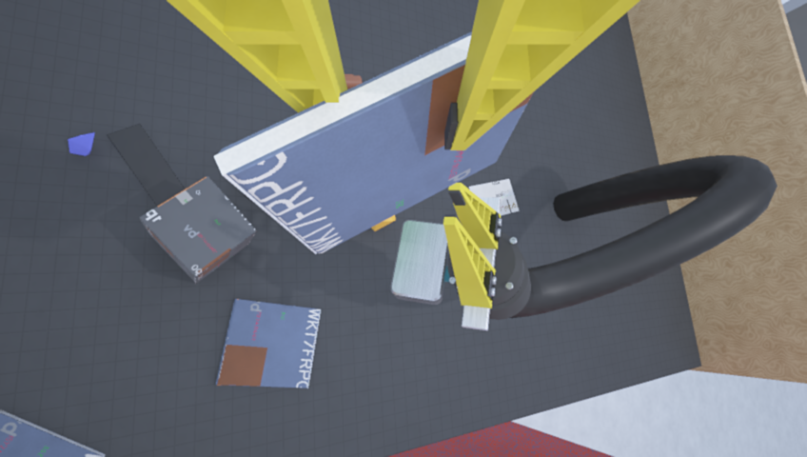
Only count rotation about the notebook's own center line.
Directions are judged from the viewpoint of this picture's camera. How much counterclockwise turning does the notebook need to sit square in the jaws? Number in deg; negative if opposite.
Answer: -29
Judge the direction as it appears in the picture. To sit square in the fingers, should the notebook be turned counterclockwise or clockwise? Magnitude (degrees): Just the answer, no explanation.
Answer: Clockwise, 29°
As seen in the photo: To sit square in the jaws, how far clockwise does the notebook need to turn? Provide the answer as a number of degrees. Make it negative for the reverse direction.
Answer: 29
